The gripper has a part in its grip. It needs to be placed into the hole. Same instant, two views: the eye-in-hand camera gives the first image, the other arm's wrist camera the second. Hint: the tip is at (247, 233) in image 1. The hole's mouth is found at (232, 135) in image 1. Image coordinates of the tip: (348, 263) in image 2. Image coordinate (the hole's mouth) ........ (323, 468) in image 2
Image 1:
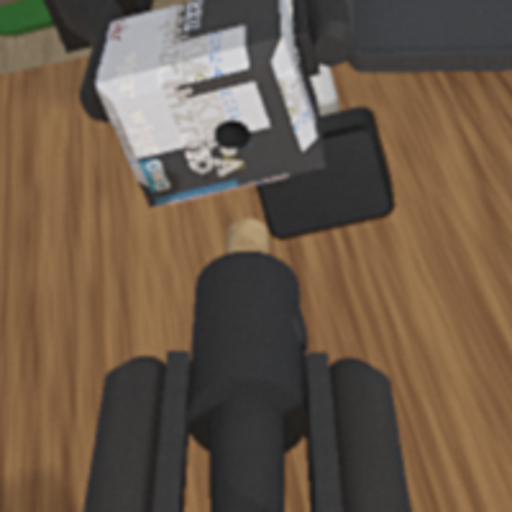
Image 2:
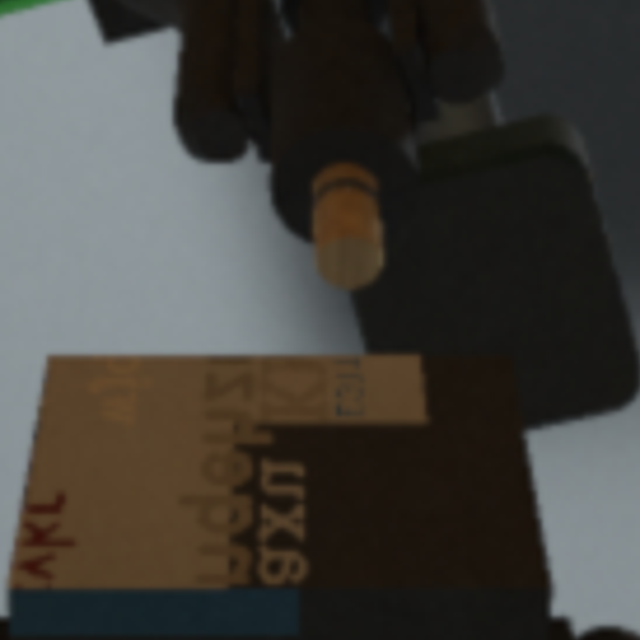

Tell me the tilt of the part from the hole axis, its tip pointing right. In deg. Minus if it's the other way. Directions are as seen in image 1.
0
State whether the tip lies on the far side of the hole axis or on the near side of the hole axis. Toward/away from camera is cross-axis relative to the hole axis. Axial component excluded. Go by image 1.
near side
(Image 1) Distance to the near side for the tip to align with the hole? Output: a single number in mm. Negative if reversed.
-1
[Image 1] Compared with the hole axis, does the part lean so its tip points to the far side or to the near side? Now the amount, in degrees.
0 deg
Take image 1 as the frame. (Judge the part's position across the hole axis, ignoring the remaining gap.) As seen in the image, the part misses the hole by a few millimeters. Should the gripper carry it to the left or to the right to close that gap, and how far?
To the left, 2 mm
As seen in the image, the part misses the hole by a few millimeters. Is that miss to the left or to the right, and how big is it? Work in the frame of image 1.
To the right, 2 mm
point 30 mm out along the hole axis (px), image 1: (227, 308)
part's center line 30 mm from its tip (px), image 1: (247, 479)
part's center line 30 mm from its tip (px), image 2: (336, 41)
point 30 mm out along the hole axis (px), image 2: (314, 173)
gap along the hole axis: 20 mm
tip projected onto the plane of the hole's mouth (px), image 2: (360, 471)
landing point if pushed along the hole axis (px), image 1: (247, 129)
